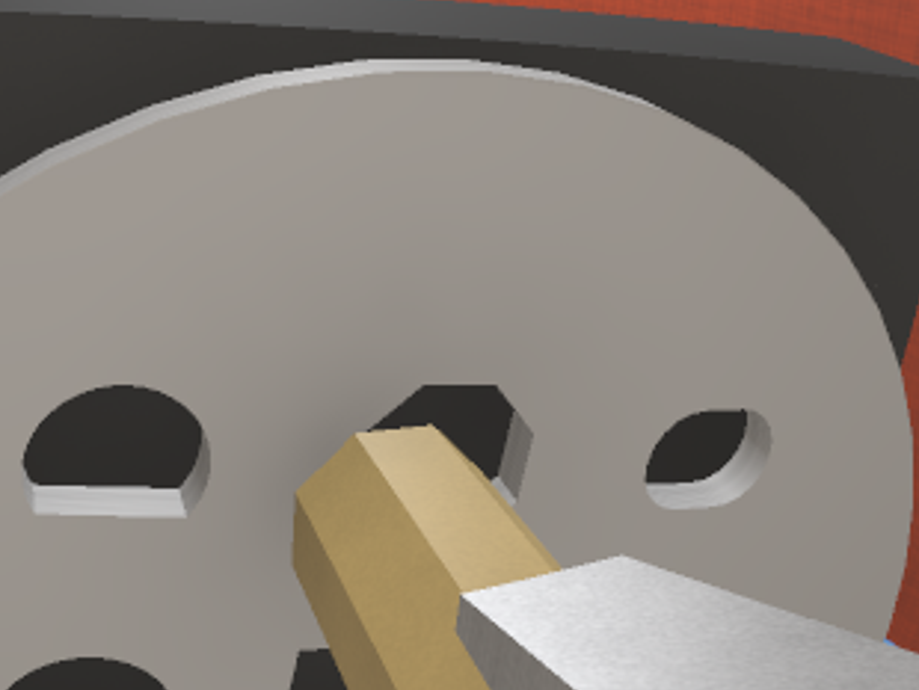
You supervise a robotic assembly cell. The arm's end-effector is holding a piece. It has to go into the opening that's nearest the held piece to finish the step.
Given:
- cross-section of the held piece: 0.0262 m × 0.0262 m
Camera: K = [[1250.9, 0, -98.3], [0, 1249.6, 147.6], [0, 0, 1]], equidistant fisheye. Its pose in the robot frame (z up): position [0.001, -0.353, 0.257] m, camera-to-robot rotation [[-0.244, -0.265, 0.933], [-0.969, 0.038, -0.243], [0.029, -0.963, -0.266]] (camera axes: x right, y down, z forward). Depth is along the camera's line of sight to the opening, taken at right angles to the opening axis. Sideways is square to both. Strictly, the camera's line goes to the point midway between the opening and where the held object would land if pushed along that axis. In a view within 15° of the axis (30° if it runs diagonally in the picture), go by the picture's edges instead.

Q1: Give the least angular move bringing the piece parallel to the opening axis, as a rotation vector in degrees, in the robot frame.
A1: [-1, -4, 0]
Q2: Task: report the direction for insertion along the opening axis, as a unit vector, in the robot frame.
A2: [0.95, -0.30, 0.00]
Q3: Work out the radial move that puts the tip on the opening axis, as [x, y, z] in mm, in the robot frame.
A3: [-2.8, -9.0, 3.5]
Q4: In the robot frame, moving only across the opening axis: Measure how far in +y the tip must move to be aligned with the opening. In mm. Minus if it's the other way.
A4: -9.0
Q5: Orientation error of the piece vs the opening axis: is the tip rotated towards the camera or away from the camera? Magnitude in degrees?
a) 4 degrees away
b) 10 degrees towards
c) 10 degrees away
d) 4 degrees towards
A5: a
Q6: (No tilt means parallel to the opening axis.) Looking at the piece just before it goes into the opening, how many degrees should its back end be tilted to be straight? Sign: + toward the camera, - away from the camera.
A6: -4°
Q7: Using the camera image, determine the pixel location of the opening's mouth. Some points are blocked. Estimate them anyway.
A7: [441, 470]
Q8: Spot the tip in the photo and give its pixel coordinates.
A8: [386, 516]
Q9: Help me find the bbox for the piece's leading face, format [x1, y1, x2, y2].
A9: [295, 429, 473, 598]
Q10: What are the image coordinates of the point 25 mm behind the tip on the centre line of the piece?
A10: [446, 612]
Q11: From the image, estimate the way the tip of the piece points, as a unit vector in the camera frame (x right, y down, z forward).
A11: [0.06, -0.19, 0.98]
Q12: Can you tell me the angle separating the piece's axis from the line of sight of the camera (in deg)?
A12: 33 degrees
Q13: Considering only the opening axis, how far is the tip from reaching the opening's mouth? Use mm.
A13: 6.0 mm
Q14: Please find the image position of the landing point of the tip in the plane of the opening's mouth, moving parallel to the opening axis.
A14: [373, 493]
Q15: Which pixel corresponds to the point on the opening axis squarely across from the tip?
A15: [455, 492]
